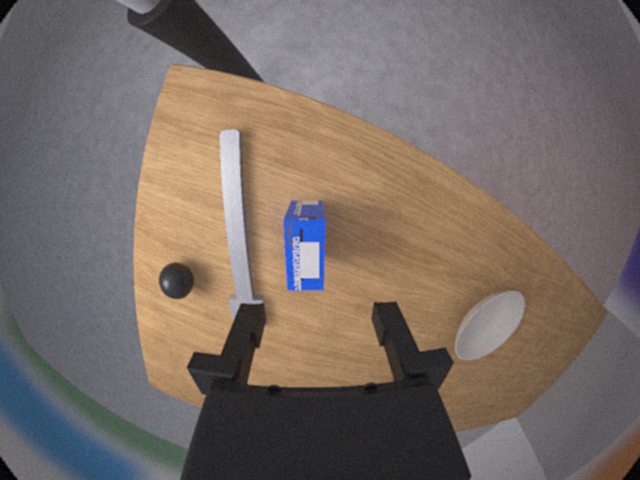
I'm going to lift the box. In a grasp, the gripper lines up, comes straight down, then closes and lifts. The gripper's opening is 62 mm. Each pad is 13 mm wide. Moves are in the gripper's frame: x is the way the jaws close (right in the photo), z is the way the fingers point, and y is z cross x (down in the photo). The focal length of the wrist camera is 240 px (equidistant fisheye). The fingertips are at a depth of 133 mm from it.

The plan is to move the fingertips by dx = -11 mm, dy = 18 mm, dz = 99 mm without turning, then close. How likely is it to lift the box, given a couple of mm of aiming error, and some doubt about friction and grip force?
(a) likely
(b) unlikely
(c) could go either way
c

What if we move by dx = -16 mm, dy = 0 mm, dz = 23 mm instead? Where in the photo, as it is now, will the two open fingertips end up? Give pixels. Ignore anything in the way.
(247, 288) and (341, 289)

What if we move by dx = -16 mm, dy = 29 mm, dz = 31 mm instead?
(256, 314) and (338, 314)

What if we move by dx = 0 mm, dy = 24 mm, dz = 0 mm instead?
(270, 339) and (367, 338)

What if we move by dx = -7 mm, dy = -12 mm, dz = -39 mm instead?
(232, 345) and (378, 345)

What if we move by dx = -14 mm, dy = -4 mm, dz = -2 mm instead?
(239, 308) and (348, 308)

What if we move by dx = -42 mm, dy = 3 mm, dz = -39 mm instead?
(176, 357) and (296, 369)

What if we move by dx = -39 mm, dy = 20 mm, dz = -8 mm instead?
(208, 339) and (305, 345)

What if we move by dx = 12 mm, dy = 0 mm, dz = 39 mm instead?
(291, 277) and (377, 275)
